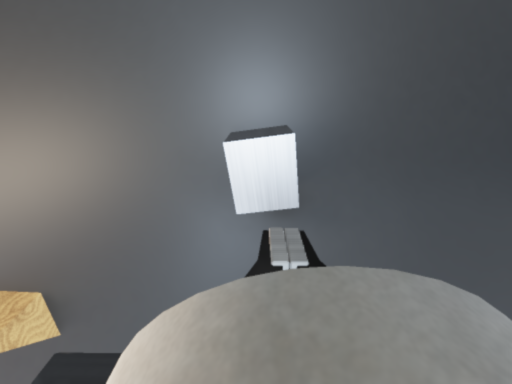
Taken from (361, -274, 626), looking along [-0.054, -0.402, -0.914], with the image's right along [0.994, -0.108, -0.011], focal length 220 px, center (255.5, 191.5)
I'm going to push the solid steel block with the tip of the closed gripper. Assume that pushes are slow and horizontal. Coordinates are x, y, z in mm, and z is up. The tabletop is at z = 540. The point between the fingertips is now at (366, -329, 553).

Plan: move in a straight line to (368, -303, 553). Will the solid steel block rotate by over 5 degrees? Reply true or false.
true

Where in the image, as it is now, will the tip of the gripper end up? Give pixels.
(284, 178)

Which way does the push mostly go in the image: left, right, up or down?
up

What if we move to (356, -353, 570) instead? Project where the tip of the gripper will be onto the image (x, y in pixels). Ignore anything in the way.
(264, 321)

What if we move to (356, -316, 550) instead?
(254, 211)

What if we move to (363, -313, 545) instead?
(273, 197)
